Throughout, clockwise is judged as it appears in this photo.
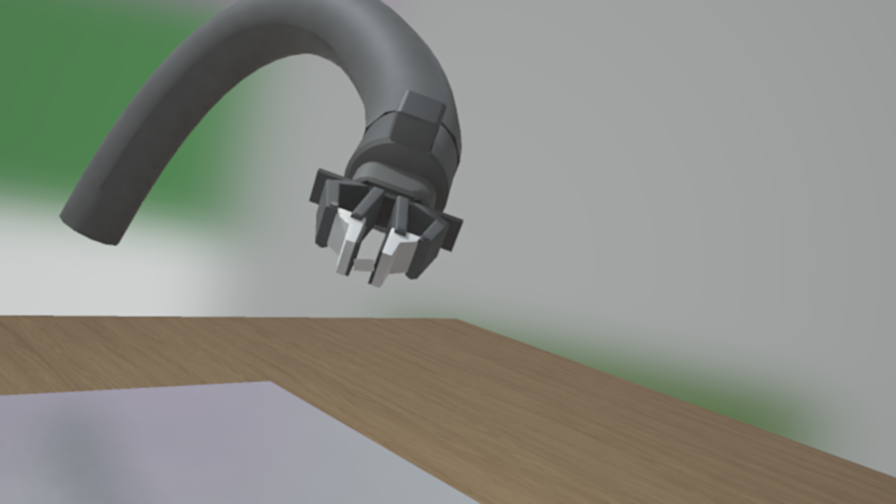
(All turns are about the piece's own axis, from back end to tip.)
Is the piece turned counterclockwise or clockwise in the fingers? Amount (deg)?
counterclockwise, 19°

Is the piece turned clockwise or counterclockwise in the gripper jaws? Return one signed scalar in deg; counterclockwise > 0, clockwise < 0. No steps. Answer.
19
